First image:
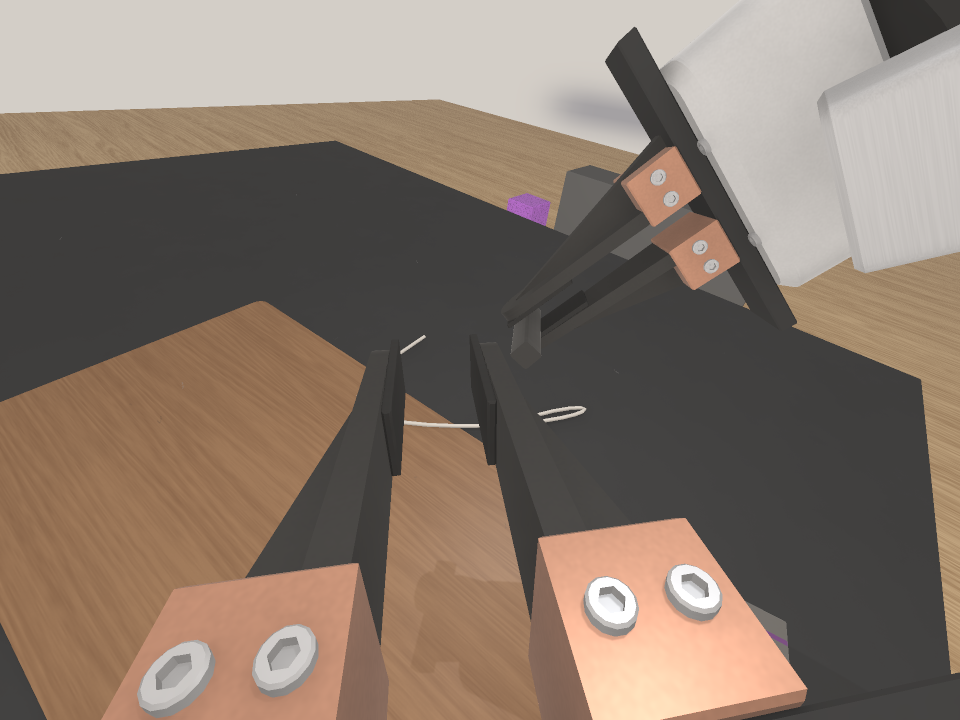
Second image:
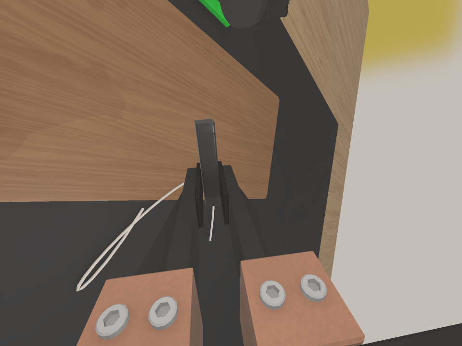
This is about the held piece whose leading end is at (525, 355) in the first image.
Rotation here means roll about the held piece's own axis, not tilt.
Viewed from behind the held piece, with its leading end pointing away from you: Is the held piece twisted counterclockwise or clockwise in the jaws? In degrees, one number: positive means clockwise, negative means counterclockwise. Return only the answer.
7

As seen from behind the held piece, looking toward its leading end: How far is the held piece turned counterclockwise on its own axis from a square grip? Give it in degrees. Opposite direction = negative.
-7
